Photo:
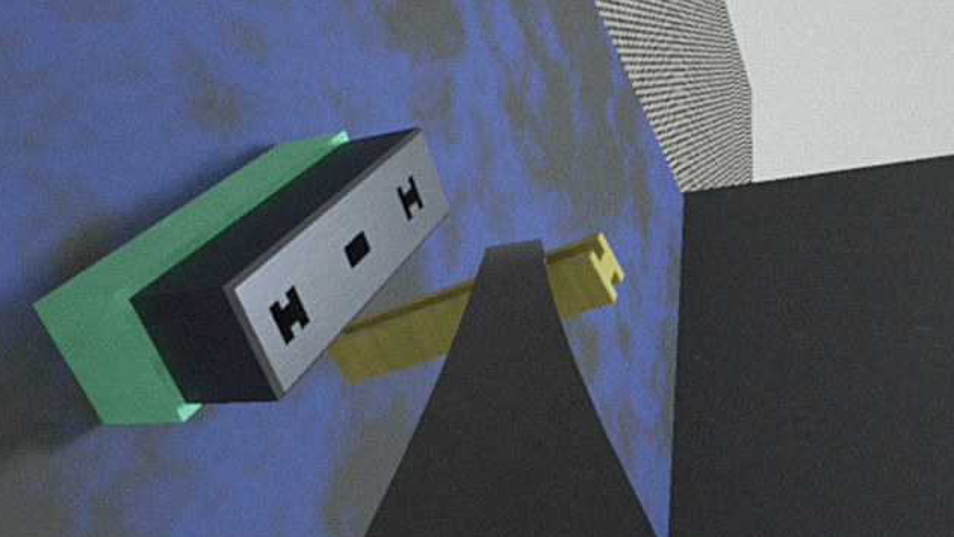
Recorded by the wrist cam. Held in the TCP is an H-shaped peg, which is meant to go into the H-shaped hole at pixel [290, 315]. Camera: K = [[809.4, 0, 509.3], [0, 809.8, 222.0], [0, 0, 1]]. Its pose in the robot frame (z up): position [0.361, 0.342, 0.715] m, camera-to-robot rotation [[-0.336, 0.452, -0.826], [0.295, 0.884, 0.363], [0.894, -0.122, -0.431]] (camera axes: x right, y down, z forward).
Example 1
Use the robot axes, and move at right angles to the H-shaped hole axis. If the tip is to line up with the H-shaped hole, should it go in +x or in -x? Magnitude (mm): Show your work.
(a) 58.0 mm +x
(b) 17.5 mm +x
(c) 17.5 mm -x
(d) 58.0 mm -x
Move down in the image ≈ -9.1 mm, along [0.52, 0.86, 0.00]
Move away from the camera ≈ 14.9 mm, along [-0.86, 0.52, 0.00]
x: -9.1 × 0.52 + 14.9 × -0.86 = -17.5 mm
Answer: c
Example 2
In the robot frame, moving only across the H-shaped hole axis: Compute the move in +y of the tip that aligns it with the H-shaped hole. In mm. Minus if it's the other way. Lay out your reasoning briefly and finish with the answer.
Move down in the image ≈ -9.1 mm, along [0.52, 0.86, 0.00]
Move away from the camera ≈ 14.9 mm, along [-0.86, 0.52, 0.00]
y: -9.1 × 0.86 + 14.9 × 0.52 = -0.1 mm
Answer: -0.1
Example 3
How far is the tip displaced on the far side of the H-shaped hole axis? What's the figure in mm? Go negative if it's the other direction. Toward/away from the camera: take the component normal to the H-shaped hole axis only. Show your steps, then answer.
Tip at (347, 353), H-shaped hole at (290, 315)
Gap along the axis ≈ 27.3 mm
Pushed straight in, it lands at (244, 359)
Its miss has a component of 47.4 px towards the camera
Scale that way ≈ 3.17 px/mm
Offset = 47.4 / 3.17 = 15.0 mm
Answer: -15.0
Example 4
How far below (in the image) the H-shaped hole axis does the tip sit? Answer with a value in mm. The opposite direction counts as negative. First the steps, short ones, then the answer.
Tip at (347, 353), H-shaped hole at (290, 315)
Gap along the axis ≈ 27.3 mm
Pushed straight in, it lands at (244, 359)
Its miss has a component of 41.1 px down in the image
Scale that way ≈ 4.5 px/mm
Offset = 41.1 / 4.5 = 9.1 mm
Answer: 9.1
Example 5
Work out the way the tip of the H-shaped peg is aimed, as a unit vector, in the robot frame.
[0.04, 0.21, -0.98]
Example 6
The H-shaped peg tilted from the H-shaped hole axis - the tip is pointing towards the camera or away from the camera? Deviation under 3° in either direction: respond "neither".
away
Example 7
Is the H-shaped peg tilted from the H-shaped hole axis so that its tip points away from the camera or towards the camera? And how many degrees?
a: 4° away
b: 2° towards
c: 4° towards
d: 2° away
a
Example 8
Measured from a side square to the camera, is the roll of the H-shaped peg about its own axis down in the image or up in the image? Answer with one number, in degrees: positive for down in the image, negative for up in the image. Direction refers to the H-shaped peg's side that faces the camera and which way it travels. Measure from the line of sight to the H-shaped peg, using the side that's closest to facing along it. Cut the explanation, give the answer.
24
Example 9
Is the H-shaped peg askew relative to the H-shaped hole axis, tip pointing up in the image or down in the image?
down
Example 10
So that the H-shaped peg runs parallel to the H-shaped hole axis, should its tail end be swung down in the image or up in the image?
down
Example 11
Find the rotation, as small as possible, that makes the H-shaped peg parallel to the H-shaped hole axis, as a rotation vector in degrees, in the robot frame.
[-12, 2, 0]
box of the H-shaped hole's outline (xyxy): [270, 287, 308, 343]
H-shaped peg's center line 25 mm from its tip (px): (445, 320)
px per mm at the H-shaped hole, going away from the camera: 2.9
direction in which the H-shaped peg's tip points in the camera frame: [-0.83, 0.32, 0.46]
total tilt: 12°
